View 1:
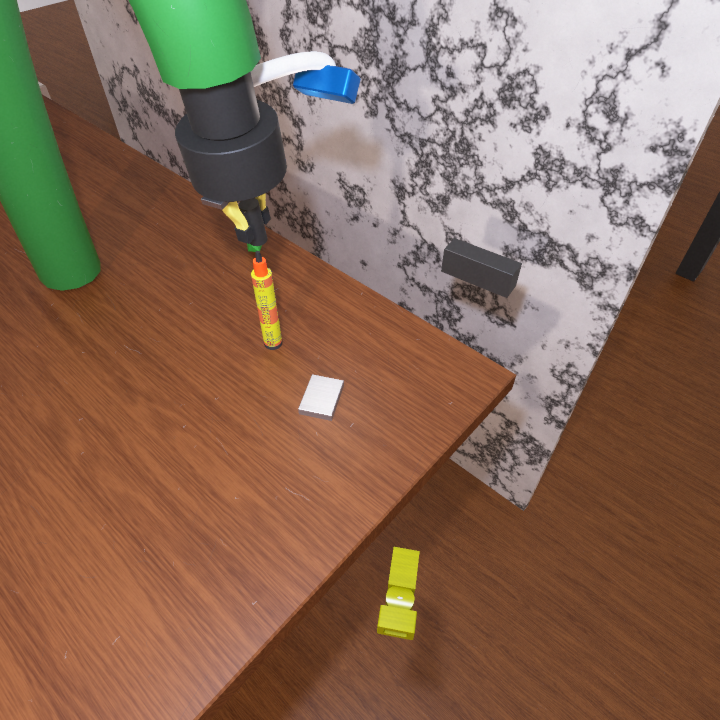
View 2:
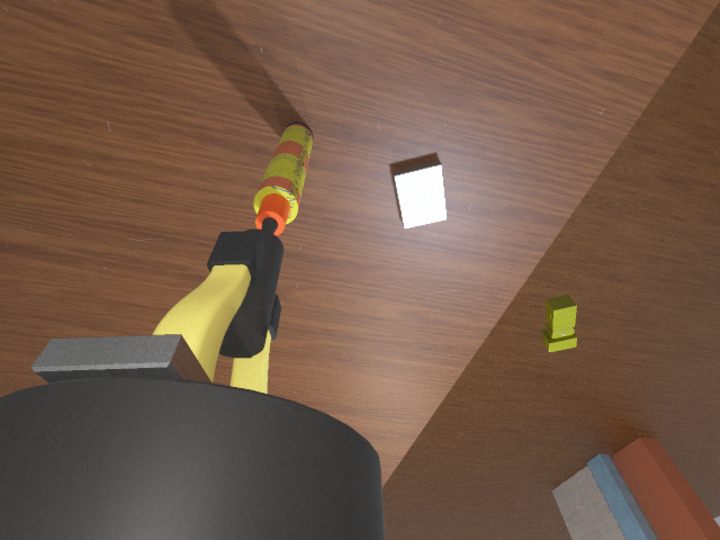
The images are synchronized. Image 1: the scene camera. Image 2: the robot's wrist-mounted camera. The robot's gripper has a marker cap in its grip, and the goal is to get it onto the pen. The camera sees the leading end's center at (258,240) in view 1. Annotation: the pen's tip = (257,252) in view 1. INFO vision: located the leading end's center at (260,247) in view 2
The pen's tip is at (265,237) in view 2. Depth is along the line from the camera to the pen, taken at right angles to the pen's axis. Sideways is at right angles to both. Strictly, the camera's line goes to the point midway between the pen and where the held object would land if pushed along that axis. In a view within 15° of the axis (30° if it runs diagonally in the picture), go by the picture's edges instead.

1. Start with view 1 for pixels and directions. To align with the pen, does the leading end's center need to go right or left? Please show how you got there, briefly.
Leading end at (258,240), pen at (257,252)
Gap along the axis ≈ 12.5 mm
Pushed straight on, it lands at (260,250)
Its miss has a component of 2.5 px right
Scale that way ≈ 1.01 px/mm
Offset = 2.5 / 1.01 = 2.5 mm
Answer: Left
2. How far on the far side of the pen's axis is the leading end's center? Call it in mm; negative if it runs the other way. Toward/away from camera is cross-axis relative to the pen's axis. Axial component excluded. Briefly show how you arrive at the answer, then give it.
View 1: leading end at (258,240), pen at (257,252)
View 2: leading end at (260,247), pen at (265,237)
Let g be the gap along the axis, d the offset away from view 1's camera, and s the offset to the right in view 1
s ≈ 2.5 mm
In view 1 it looks 11.4 mm out along the axis: 0.8 g + 0.6 d = 11.4
In view 2 it looks -0.9 mm across the axis (right is positive): -0.9 d + 0.44 s = -0.9
Solving: g = 12.6 mm, d = 2.2 mm
Answer: +2.2
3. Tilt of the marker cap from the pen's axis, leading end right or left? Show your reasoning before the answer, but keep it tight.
Leading end at (258,240)
30 mm back along its center line: (251,215)
If it were straight, that would be at (253,214)
The difference has a component of 2.4 px left
At about 1.07 px/mm, that's 2.4 / 1.07 = 2.2 mm
Its back end leans asin(2.2 / 30) = 4° that way, so its leading end points right
Answer: Right
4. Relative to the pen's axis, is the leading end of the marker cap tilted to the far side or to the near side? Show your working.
If it were straight, the marker cap would be seen about 54° from end-on
It's seen about 50° from end-on
Its back end leans 54 - 50 = 4° to the near side, so its leading end points to the far side
Answer: Far side
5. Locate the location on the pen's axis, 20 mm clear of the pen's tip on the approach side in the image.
(254,235)
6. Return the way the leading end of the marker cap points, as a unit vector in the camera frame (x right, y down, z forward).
[0.05, 0.60, 0.79]
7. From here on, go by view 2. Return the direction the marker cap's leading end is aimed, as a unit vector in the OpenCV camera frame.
[-0.02, -0.69, 0.72]
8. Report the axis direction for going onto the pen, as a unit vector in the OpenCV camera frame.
[-0.04, -0.61, 0.79]
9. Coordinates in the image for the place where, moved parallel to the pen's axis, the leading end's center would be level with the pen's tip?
(265,230)
